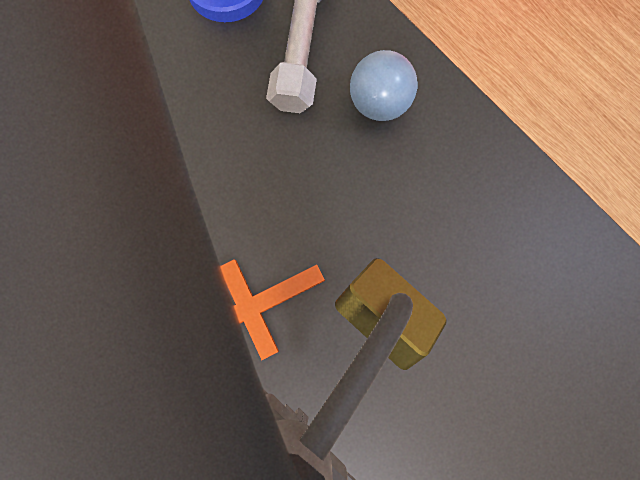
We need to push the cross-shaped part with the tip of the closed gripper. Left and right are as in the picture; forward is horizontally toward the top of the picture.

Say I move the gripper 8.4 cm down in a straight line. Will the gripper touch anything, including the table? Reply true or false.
true
